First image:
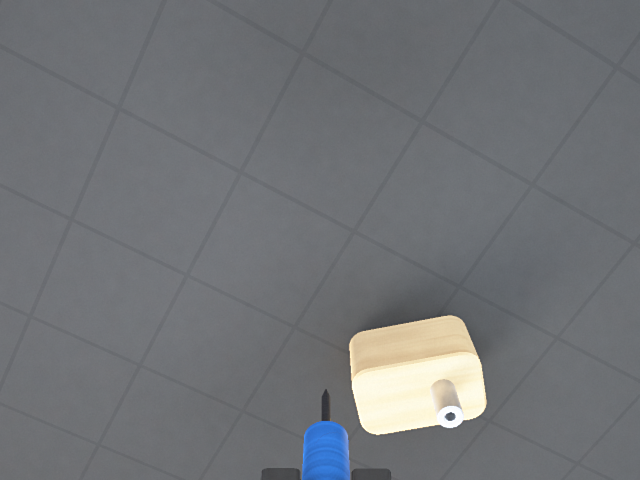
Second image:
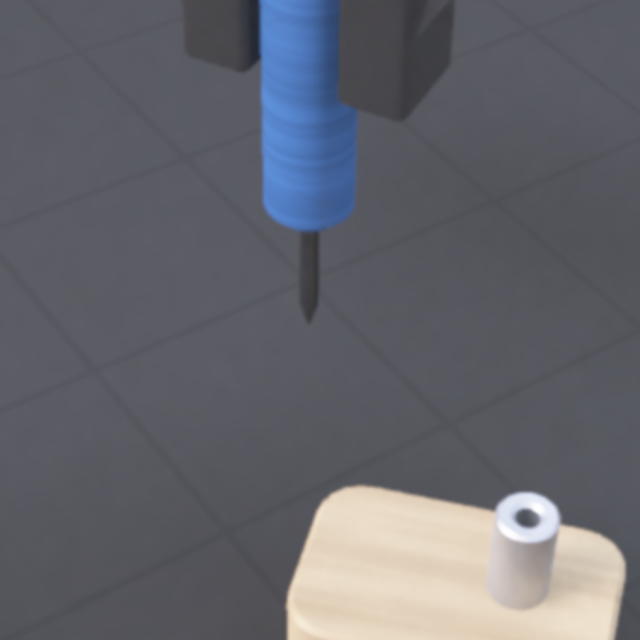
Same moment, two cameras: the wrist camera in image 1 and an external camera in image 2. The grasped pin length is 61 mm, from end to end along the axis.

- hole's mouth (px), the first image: (450, 417)
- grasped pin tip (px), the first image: (325, 389)
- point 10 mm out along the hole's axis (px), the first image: (457, 441)
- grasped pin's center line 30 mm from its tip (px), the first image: (326, 468)
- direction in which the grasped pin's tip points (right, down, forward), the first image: [0.01, -0.38, 0.92]
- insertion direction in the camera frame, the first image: [0.01, -0.38, 0.92]
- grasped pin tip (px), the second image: (308, 323)
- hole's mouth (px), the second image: (528, 515)
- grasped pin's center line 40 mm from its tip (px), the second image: (310, 57)
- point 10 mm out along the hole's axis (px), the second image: (536, 458)
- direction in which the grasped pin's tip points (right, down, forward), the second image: [-0.04, 0.69, 0.72]
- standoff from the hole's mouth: 5 mm
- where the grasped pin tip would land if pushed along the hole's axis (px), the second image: (308, 349)
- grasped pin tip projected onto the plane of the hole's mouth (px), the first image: (325, 379)
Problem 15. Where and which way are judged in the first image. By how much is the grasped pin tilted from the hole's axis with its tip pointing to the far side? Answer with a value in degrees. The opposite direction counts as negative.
0
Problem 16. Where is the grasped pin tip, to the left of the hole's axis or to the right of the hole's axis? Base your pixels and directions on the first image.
left
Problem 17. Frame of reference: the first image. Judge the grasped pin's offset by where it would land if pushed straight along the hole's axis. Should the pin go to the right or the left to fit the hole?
It should go to the right.
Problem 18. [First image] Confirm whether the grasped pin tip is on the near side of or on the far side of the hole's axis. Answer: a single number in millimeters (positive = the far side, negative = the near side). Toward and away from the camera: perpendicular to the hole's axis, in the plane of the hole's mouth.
-19
